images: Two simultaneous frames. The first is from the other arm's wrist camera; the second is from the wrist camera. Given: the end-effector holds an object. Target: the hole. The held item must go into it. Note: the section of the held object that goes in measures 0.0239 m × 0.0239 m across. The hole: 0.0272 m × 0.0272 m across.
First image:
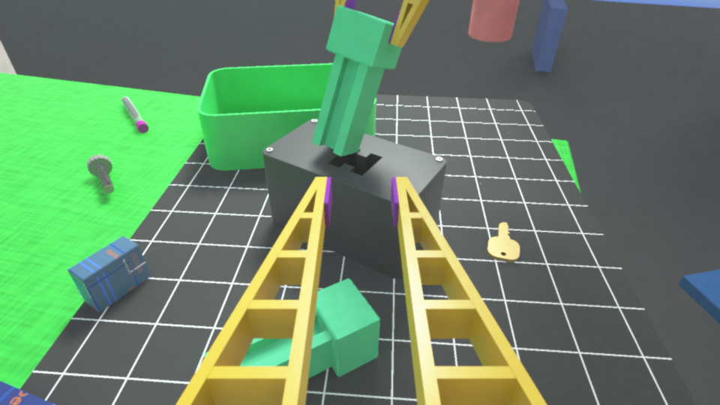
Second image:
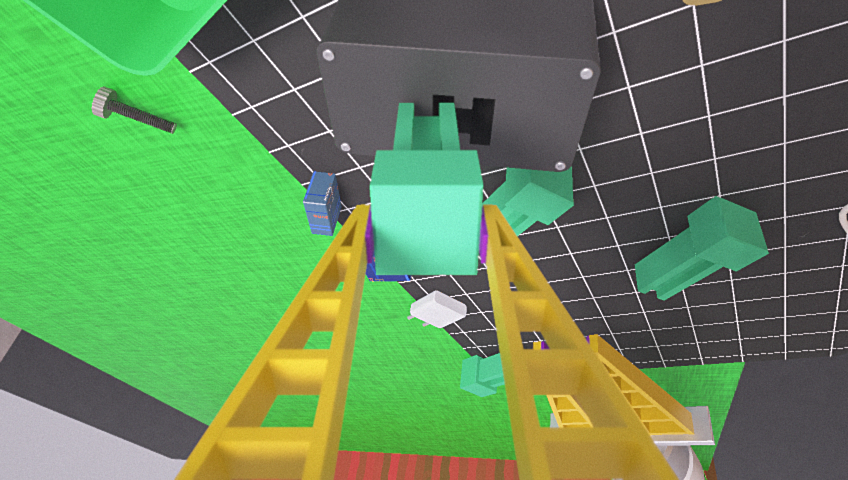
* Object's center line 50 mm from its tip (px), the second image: [426, 180]
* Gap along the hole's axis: 5.8 mm
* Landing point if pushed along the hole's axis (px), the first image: [335, 154]
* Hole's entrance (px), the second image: [462, 121]
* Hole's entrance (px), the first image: [355, 160]
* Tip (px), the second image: [426, 128]
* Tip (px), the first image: [335, 147]

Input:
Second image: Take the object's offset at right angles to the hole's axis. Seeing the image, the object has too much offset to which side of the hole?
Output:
The left

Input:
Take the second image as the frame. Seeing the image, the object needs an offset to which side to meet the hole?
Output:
The right

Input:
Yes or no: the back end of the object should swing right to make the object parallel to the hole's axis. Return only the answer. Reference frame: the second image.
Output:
No

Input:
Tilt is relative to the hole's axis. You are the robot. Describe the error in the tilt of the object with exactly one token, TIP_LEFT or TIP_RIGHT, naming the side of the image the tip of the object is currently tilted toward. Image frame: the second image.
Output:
TIP_LEFT
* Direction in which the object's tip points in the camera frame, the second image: [0.00, -0.55, 0.83]
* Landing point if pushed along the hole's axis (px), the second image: [428, 120]

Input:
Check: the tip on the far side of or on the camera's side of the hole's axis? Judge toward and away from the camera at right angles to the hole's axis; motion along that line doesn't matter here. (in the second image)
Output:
Far side

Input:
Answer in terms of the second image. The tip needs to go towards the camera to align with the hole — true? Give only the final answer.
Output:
Yes
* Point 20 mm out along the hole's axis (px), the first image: [355, 133]

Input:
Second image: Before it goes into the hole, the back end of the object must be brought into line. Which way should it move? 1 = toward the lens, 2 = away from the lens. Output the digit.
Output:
2

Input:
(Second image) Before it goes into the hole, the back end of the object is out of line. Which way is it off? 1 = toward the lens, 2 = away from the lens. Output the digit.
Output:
1
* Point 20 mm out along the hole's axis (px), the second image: [458, 152]
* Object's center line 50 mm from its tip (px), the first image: [356, 74]

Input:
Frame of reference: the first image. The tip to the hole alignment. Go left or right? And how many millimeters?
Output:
Right, 13.5 mm

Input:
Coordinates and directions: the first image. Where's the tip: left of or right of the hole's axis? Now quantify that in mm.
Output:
Left, 13.5 mm
